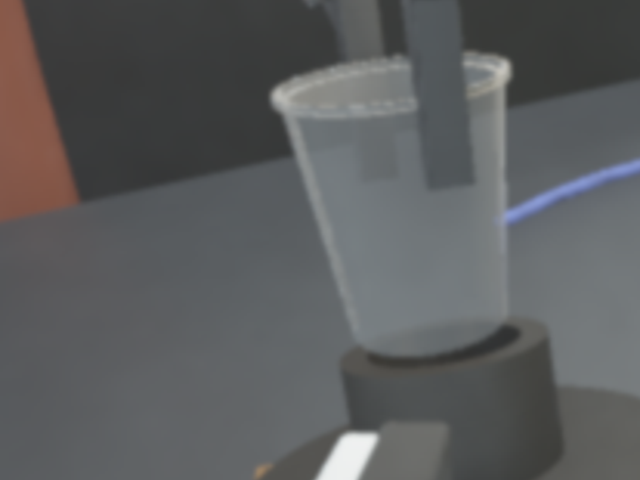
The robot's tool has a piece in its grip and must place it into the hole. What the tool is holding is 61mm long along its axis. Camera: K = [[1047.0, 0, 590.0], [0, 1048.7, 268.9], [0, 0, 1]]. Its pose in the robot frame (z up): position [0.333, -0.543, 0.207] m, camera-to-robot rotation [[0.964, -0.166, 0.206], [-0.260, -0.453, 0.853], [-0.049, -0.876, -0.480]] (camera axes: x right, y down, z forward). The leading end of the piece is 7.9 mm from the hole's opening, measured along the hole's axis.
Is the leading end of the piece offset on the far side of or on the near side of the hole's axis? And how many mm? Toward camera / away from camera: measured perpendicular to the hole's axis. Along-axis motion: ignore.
Hard to tell from this view: probably between 12.0 mm to the near side and 2.0 mm to the far side. I'd look again from closer, or from another side.
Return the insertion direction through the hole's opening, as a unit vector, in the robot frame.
[0.00, -0.31, -0.95]
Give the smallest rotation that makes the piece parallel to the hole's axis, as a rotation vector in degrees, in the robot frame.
[-11, 1, 0]
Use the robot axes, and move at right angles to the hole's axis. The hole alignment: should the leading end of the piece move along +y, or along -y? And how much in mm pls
Unclear from this view: probably between 0.0 mm and 14.0 mm +y. A closer look or another angle would help.
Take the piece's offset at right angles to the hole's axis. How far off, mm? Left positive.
2.5 mm
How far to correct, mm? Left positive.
-2.5 mm
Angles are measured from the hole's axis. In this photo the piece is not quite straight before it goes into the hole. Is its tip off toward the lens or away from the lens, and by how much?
Away from the lens, 11°
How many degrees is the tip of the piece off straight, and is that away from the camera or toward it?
11°, away from the camera
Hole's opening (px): (444, 343)
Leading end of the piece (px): (431, 321)
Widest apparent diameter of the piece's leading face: 153 px
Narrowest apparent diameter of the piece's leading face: 61 px
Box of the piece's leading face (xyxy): [354, 291, 506, 356]
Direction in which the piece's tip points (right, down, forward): [0.09, 0.92, 0.38]
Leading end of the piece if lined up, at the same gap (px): (440, 314)
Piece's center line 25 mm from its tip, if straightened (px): (415, 223)
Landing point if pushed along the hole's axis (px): (436, 351)
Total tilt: 11°
